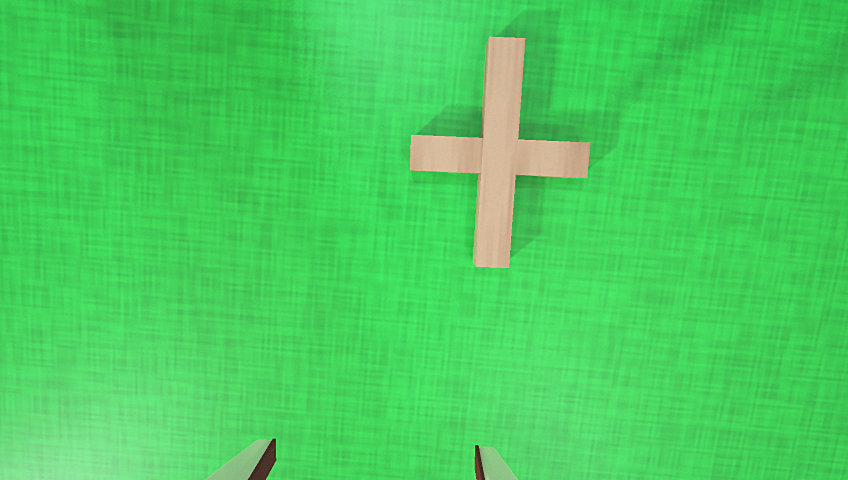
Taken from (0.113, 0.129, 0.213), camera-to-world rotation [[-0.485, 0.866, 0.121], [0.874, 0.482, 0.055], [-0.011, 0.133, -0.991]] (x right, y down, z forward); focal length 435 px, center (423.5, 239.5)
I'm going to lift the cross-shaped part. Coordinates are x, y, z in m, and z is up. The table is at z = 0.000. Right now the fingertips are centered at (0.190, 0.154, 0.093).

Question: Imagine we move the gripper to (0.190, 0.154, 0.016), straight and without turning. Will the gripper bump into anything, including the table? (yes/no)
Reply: no

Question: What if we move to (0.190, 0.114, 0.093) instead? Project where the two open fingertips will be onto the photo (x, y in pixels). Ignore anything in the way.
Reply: (154, 387) and (356, 393)

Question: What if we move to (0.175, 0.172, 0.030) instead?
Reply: (376, 353) and (511, 357)

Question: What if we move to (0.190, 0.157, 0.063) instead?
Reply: (312, 403) and (473, 408)
